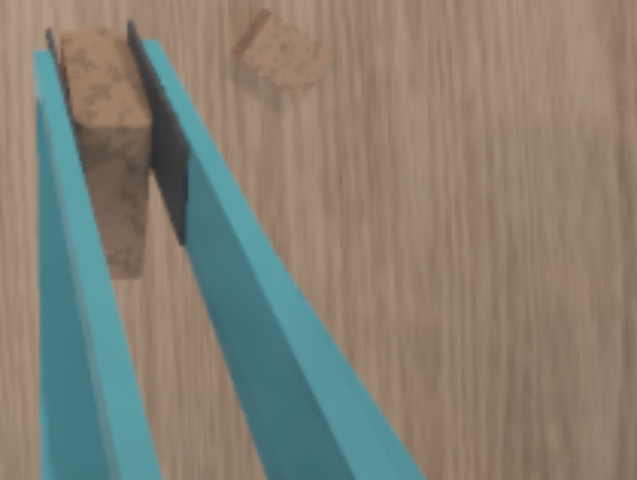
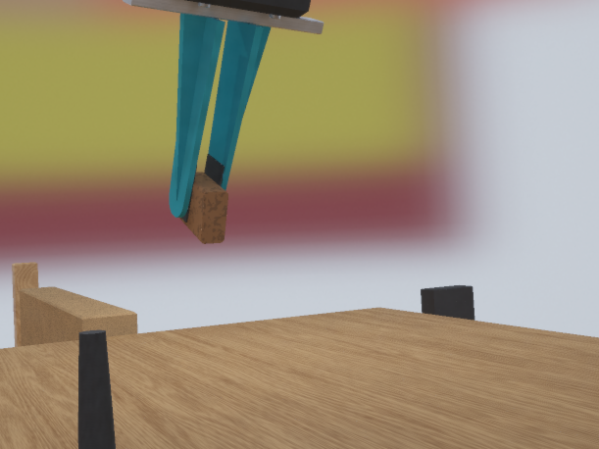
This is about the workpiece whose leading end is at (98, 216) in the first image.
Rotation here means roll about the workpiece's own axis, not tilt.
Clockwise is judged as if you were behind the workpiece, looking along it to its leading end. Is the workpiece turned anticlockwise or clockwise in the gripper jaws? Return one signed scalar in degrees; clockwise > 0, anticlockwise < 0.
4
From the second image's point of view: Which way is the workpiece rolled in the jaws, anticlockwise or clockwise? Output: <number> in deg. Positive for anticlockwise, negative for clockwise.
4
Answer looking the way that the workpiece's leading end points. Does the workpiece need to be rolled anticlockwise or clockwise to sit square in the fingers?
anticlockwise
